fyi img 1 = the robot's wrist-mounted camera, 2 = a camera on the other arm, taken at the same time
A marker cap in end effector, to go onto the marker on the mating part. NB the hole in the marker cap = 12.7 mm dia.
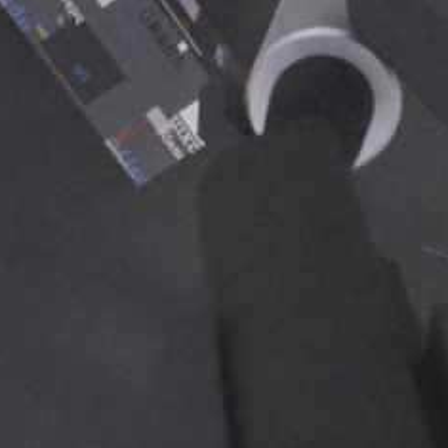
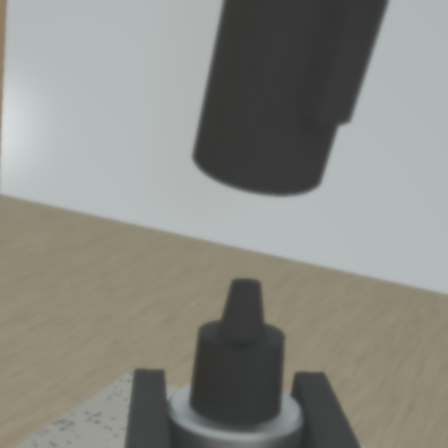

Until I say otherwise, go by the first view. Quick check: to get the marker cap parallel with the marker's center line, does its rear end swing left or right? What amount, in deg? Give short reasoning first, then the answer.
Leading end at x=275, y=200
30 mm back along its center line: x=315, y=401
If it were straight, that would be at x=224, y=367
The difference has a component of 97.4 px right
At about 12.92 px/mm, that's 97.4 / 12.92 = 7.5 mm
Its rear end leans asin(7.5 / 30) = 14° that way, so its leading end points left
So: Left, 14°

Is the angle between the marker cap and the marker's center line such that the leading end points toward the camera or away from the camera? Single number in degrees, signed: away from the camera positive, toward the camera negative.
-3

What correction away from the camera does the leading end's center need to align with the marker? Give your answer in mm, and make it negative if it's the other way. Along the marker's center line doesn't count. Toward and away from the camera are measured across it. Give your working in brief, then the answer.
The first view: leading end at x=275, y=200, marker at x=304, y=165
The second view: leading end at x=256, y=168, marker at x=246, y=282
Let g be the gap along the axis, d the offset away from the first view's camera, and s the offset to the right in the first view
s ≈ -1.7 mm
In the first view it looks 3.9 mm out along the axis: 0.42 g + 0.91 d + 0.01 s = 3.9
In the second view it looks 13.1 mm out along the axis: 0.96 g - 0.21 d - 0.2 s = 13.1
Solving: g = 12.9 mm, d = -1.7 mm
So: 1.7

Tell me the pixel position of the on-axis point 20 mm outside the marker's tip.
x=279, y=255

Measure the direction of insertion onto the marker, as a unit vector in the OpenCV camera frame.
[0.24, -0.55, 0.80]

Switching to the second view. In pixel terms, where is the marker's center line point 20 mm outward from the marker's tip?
x=262, y=106

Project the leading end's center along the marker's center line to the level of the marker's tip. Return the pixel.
x=246, y=276

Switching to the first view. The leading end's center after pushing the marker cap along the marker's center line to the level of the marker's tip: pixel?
x=292, y=146
